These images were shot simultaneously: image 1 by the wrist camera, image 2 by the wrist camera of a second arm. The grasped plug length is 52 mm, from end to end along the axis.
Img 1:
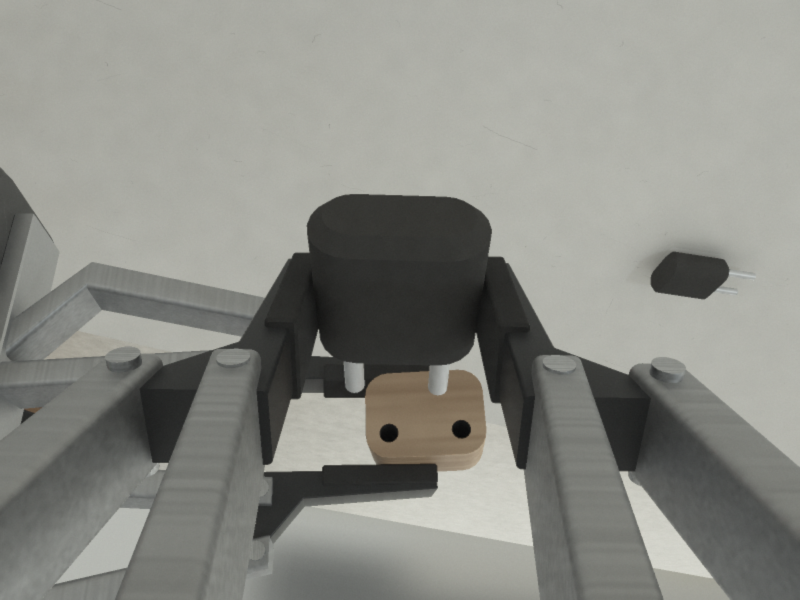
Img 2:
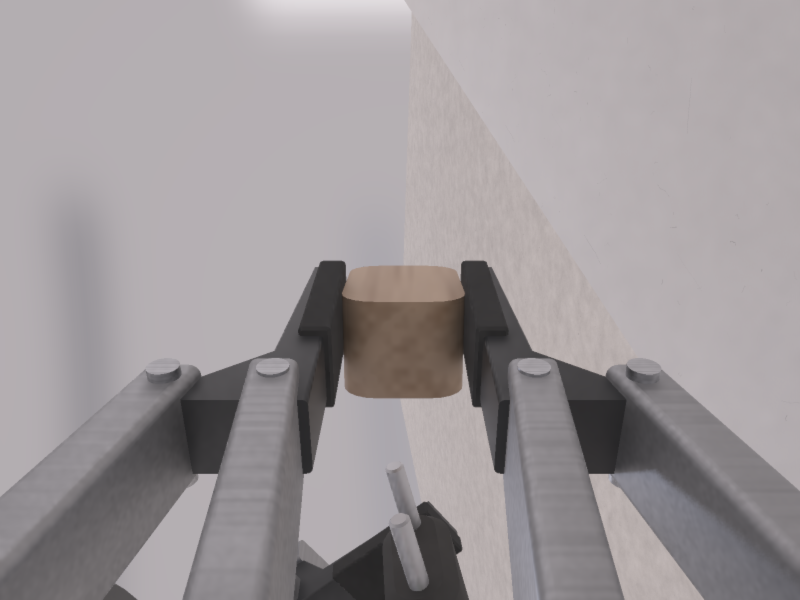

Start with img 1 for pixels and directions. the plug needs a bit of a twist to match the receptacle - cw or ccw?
ccw
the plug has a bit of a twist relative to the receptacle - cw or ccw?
cw
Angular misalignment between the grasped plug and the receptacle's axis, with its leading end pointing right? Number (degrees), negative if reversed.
-6
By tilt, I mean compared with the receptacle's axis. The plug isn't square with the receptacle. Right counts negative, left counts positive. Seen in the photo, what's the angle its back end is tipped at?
-6°
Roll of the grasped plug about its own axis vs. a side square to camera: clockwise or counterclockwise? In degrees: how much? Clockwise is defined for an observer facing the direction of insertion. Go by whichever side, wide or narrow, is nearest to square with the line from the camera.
Clockwise, 1°
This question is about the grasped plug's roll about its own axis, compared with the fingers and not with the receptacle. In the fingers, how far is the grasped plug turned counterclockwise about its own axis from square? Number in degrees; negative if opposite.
-1
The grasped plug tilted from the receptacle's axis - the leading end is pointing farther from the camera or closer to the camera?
Closer
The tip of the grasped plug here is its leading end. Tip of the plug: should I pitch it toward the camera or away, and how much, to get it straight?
Away, 14°
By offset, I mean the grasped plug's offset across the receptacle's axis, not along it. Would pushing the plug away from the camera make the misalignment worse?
Yes
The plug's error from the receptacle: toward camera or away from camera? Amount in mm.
Away from camera, 4 mm.
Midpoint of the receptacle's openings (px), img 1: (425, 431)
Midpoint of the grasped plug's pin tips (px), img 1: (396, 387)
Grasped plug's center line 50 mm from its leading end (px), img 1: (399, 223)
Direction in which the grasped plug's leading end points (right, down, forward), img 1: [-0.02, 0.66, 0.75]
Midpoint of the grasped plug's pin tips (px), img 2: (395, 490)
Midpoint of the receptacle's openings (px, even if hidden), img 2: (379, 368)
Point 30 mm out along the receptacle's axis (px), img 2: (380, 495)
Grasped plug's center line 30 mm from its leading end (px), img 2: (429, 597)
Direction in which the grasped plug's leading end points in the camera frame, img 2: [-0.25, -0.91, -0.34]
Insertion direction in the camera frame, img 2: [0.00, -0.96, -0.27]
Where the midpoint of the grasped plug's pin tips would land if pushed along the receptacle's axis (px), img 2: (395, 379)
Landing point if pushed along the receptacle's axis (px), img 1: (402, 419)
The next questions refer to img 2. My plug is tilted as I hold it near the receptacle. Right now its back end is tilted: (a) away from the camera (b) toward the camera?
a
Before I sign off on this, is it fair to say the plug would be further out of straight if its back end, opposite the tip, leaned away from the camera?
Yes
